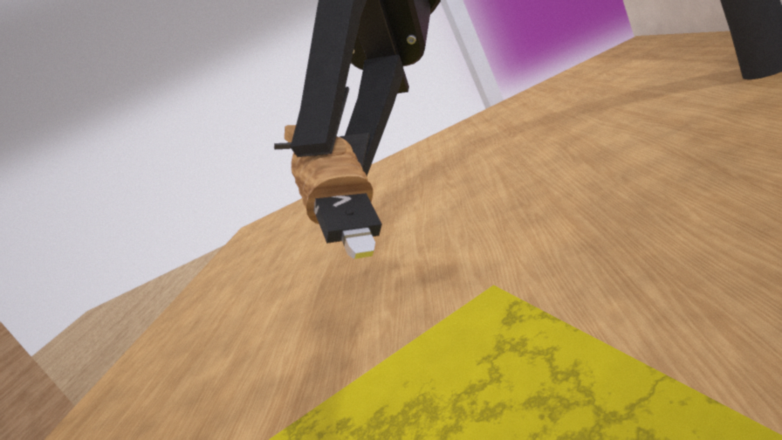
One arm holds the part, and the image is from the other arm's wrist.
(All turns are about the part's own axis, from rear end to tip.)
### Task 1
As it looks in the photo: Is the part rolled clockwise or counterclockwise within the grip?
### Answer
Clockwise
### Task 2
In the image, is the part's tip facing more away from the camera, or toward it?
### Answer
Toward
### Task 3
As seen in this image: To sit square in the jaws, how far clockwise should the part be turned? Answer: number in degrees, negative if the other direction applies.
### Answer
-29.2
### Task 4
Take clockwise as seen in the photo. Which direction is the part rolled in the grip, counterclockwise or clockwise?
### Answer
Clockwise
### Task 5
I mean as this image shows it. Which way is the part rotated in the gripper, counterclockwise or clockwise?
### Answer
Clockwise
